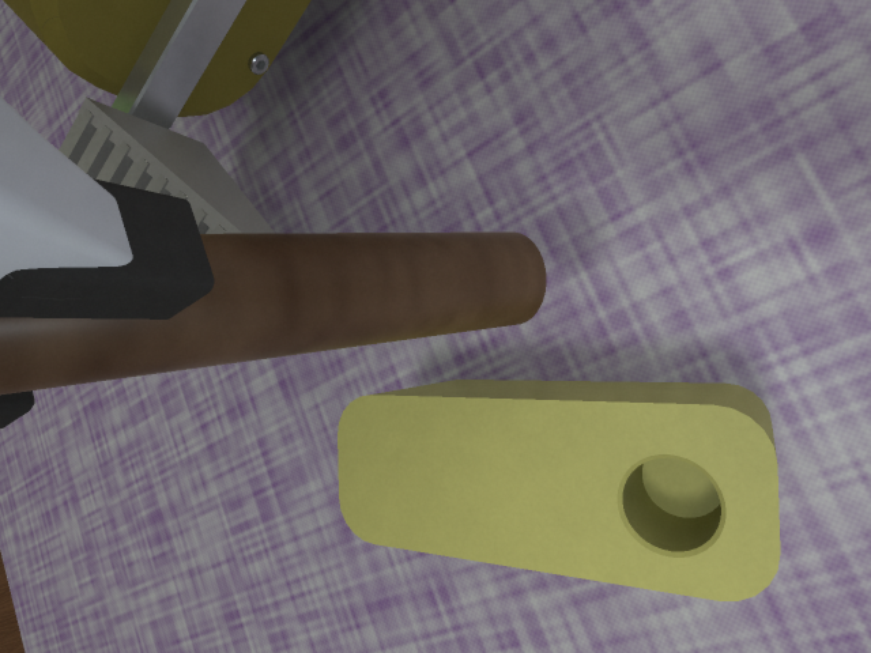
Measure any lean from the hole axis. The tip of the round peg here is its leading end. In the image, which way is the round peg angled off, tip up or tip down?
Tip up
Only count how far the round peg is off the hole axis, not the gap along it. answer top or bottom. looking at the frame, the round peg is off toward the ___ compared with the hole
top
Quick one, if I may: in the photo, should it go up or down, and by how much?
Down, 32.3 mm
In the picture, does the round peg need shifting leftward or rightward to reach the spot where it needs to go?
It needs shifting rightward.
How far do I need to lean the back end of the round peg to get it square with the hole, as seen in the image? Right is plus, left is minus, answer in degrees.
24.5°
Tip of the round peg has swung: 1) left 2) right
2
